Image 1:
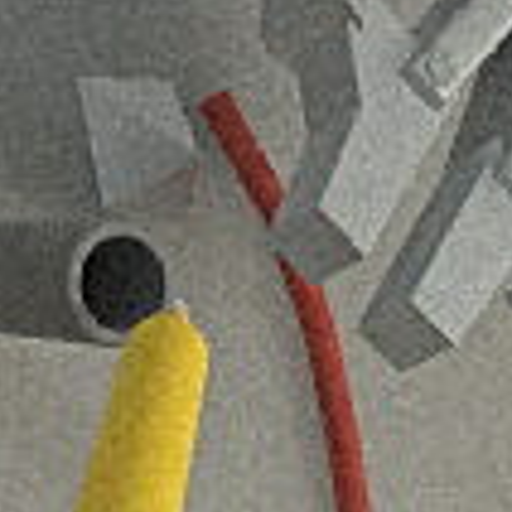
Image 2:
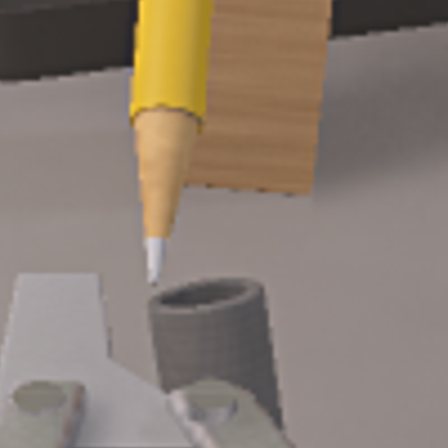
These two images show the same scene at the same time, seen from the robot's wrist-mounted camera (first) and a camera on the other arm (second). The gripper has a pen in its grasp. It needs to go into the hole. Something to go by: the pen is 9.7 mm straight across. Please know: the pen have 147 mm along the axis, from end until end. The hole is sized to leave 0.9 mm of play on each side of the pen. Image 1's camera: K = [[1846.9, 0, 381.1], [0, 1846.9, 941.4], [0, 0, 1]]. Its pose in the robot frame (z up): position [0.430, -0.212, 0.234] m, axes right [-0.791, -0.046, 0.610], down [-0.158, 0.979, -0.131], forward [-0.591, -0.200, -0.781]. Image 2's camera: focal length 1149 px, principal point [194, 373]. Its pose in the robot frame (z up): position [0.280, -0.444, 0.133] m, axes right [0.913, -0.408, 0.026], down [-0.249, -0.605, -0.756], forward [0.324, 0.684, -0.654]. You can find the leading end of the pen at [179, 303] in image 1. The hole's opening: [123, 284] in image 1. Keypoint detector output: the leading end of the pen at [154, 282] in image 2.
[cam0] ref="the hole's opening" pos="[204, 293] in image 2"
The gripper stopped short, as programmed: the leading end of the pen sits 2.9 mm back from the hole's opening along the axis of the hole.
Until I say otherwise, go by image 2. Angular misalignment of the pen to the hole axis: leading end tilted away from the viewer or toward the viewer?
toward
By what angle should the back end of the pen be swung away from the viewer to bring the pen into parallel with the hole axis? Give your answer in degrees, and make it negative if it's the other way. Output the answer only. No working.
-31
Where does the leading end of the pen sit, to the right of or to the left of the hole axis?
left
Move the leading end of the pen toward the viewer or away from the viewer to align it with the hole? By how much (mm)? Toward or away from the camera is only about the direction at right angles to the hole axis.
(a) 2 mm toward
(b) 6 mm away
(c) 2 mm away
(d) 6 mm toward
c
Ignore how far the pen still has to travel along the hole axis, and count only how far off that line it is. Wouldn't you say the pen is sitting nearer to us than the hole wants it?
Yes
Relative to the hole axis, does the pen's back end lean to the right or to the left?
right
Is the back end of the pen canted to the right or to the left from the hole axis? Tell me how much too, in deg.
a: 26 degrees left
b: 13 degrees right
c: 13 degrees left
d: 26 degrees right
b
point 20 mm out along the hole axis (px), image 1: [195, 288]
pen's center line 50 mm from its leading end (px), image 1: [145, 441]
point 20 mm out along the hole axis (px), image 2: [180, 136]
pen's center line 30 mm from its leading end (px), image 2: [171, 65]
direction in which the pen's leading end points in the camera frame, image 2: [-0.07, 0.97, -0.24]
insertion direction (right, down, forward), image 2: [0.15, 0.94, 0.30]
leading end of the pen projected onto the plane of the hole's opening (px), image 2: [157, 304]
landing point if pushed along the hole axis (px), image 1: [168, 303]
